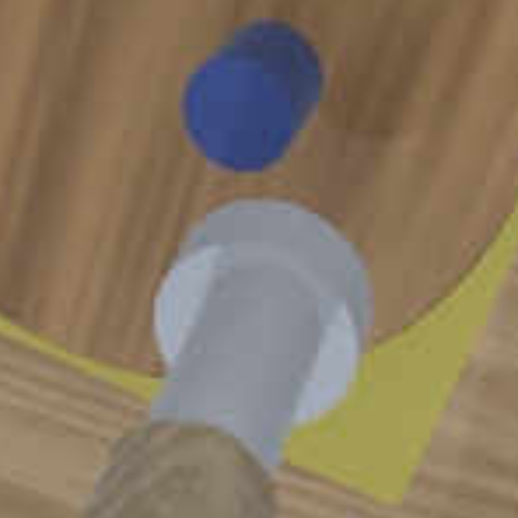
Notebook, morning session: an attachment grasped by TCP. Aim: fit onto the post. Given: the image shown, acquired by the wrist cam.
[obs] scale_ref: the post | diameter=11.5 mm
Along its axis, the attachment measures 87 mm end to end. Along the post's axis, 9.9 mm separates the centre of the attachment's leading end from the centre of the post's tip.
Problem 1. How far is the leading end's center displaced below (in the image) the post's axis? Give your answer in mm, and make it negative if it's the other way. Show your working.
Leading end at [276, 291], post at [238, 115]
Gap along the axis ≈ 9.9 mm
Pushed straight on, it lands at [295, 259]
Its miss has a component of 144.0 px down in the image
Scale that way ≈ 9.61 px/mm
Offset = 144.0 / 9.61 = 15.0 mm
=> 15.0

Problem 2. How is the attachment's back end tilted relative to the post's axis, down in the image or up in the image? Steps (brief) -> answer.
Leading end at [276, 291]
30 mm back along its center line: [206, 457]
If it were straight, that would be at [204, 415]
The difference has a component of 44.1 px down in the image
At about 10.48 px/mm, that's 44.1 / 10.48 = 4.2 mm
Its back end leans asin(4.2 / 30) = 8° that way, so its leading end points up in the image
=> Down

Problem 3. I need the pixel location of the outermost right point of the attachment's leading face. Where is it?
[372, 295]

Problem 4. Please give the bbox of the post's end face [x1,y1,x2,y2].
[183, 56, 293, 172]

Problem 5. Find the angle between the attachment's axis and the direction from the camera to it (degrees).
32 degrees

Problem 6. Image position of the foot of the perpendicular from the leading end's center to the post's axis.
[214, 141]
